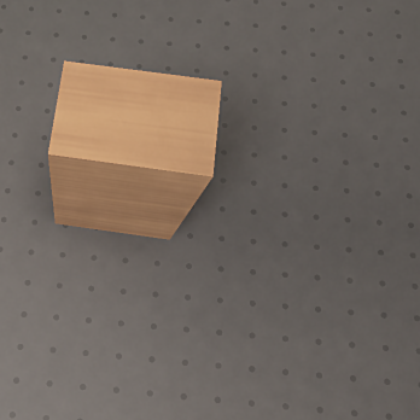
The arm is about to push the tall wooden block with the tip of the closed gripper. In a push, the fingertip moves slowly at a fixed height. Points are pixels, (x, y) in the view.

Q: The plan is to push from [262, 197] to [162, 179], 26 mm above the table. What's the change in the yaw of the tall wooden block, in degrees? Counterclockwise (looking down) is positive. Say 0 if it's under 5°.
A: 0
